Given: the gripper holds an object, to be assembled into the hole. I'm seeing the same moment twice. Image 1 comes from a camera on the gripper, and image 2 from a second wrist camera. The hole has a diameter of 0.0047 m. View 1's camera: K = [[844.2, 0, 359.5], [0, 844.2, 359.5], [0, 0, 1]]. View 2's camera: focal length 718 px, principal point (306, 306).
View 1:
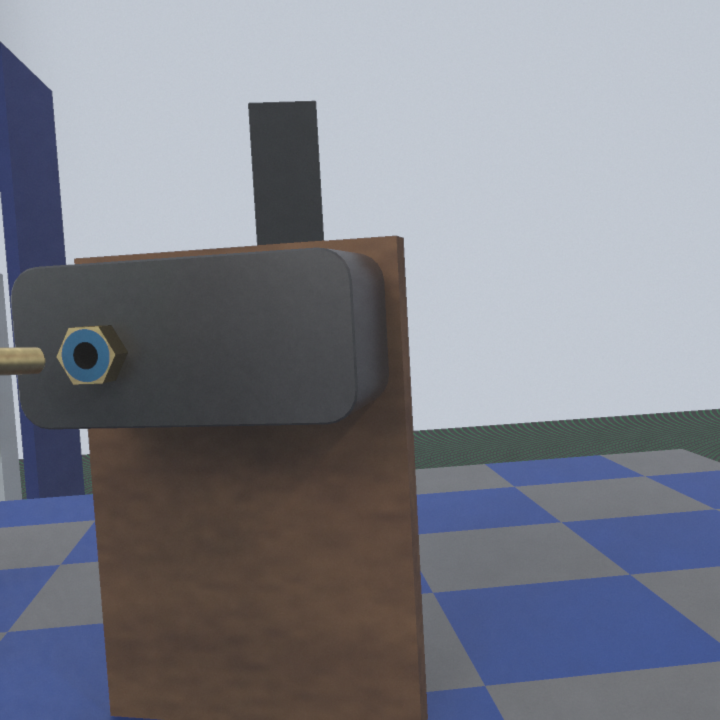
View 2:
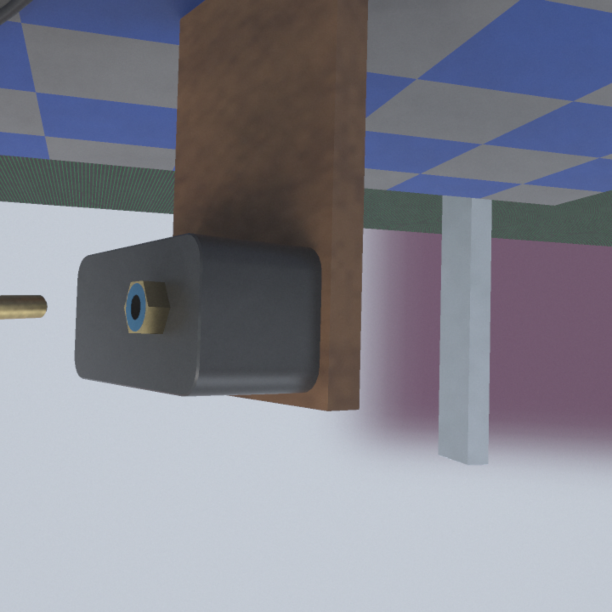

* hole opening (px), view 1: (85, 355)
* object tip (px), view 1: (39, 360)
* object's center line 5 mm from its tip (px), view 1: (9, 361)
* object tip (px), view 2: (42, 306)
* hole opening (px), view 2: (135, 307)
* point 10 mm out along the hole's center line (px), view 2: (82, 304)
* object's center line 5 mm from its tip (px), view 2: (16, 306)
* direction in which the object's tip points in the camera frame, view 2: [0.55, -0.02, 0.83]
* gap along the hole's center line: 16 mm
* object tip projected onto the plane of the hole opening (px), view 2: (130, 310)
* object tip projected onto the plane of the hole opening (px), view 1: (97, 352)
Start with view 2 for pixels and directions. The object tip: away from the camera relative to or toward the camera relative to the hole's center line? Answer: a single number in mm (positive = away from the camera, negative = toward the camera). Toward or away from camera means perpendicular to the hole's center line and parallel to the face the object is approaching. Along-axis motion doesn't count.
2
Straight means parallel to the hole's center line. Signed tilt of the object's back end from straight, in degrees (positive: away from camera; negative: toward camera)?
-20.2°
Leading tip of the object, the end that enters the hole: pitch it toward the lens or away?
Toward the lens
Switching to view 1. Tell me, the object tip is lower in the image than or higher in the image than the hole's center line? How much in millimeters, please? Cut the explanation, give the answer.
0 mm
